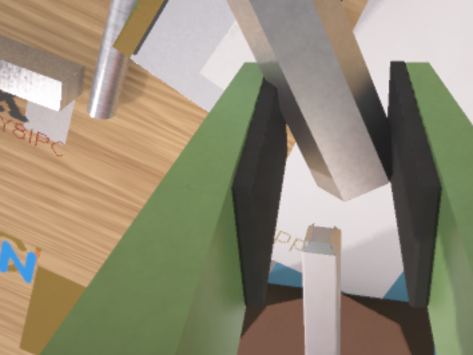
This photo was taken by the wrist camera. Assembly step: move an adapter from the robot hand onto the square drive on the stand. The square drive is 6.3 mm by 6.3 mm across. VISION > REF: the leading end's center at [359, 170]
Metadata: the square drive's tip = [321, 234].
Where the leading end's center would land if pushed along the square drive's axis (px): [357, 253]
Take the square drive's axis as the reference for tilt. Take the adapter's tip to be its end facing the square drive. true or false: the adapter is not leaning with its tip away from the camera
true
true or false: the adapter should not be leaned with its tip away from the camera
false
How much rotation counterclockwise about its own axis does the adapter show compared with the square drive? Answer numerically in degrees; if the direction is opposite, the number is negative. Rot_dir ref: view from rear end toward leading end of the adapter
17
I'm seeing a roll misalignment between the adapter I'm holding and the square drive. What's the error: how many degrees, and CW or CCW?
17° CCW
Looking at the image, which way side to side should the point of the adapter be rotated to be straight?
Left
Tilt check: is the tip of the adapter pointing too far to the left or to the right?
right
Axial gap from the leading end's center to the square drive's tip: 0.0179 m
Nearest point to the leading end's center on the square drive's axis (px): [321, 153]
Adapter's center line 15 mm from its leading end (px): [324, 90]
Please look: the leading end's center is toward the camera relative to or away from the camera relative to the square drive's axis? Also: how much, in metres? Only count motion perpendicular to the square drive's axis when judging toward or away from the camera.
0.0041 m toward
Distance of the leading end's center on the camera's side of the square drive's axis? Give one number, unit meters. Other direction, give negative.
0.0041
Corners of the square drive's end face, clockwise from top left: [310, 222], [338, 225], [333, 247], [304, 244]
